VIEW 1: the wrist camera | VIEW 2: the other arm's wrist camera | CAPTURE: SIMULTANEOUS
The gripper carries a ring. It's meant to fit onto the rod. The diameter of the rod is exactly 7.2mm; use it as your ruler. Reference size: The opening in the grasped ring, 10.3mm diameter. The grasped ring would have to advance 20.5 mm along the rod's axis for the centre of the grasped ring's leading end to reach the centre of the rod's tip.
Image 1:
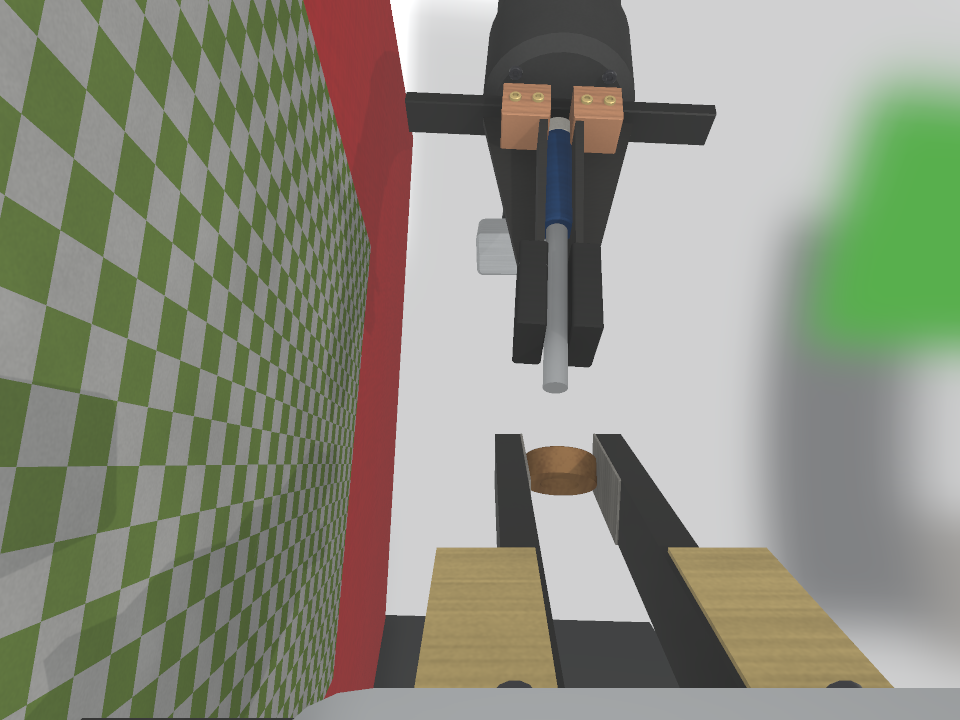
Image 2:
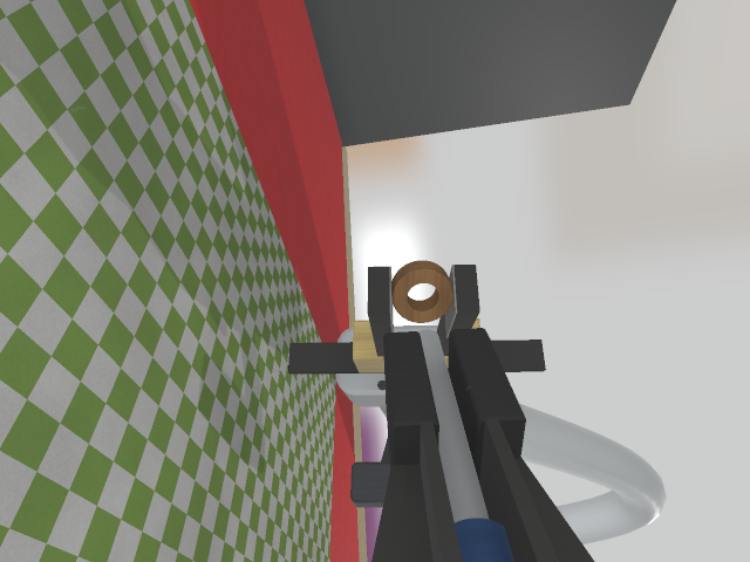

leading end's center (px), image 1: (559, 458)
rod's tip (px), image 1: (555, 387)
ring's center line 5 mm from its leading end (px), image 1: (559, 476)
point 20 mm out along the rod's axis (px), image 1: (554, 453)
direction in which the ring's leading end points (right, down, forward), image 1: [0.07, -0.87, 0.49]
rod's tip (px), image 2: (426, 339)
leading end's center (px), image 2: (423, 297)
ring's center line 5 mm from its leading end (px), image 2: (421, 290)
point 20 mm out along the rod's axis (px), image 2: (418, 305)
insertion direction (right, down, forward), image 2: [0.03, 0.45, -0.89]
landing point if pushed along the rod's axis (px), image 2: (432, 332)
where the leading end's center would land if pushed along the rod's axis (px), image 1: (559, 392)
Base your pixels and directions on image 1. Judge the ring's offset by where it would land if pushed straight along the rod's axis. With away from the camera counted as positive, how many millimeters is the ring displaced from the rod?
2.6 mm
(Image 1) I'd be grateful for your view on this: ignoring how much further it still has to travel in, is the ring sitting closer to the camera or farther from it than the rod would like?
farther
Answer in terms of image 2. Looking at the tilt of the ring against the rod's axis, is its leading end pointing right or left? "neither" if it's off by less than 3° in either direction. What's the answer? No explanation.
neither
